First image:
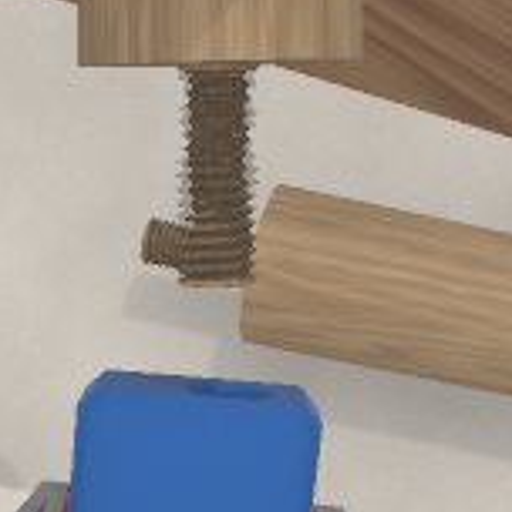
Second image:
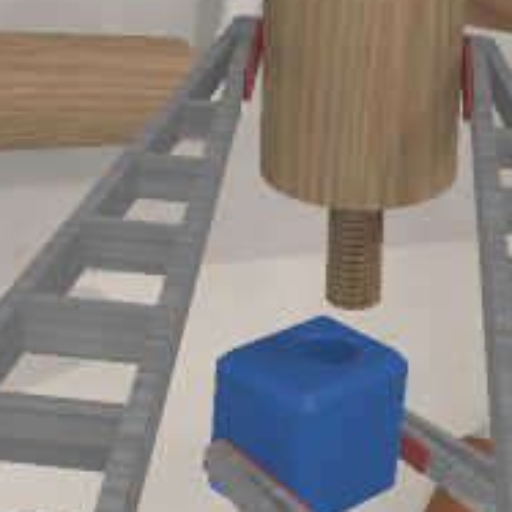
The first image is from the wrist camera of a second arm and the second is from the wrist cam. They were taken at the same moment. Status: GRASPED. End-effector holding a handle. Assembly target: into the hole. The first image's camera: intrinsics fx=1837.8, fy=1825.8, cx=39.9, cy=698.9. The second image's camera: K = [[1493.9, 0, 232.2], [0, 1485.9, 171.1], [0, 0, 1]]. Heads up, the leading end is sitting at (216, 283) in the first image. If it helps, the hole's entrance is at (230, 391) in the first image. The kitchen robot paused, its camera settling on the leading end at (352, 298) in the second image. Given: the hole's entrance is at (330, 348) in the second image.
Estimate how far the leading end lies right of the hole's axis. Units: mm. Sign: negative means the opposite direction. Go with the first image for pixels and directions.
-2
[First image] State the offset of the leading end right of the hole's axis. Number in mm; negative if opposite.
-2
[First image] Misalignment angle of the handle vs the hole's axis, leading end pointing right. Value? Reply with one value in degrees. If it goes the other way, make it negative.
5
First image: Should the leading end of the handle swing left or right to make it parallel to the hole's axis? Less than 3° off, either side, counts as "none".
Left
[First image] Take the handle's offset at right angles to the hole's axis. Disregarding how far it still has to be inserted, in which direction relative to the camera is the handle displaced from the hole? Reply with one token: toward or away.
toward
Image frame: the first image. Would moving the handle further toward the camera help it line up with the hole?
No
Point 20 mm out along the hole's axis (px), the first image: (250, 190)
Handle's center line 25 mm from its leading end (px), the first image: (218, 12)
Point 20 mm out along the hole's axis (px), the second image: (342, 224)
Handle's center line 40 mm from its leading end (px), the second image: (362, 32)
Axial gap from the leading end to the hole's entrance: 11 mm
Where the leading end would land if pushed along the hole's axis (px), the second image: (345, 367)
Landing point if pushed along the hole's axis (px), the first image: (205, 396)
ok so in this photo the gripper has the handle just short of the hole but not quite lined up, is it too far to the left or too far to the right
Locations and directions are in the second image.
too far to the right
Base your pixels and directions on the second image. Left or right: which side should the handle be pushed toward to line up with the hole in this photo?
left
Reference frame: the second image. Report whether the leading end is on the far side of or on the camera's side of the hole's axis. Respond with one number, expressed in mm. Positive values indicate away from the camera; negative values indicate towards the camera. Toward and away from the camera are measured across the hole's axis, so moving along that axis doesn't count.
-5
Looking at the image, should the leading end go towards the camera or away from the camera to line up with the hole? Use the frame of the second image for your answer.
Away
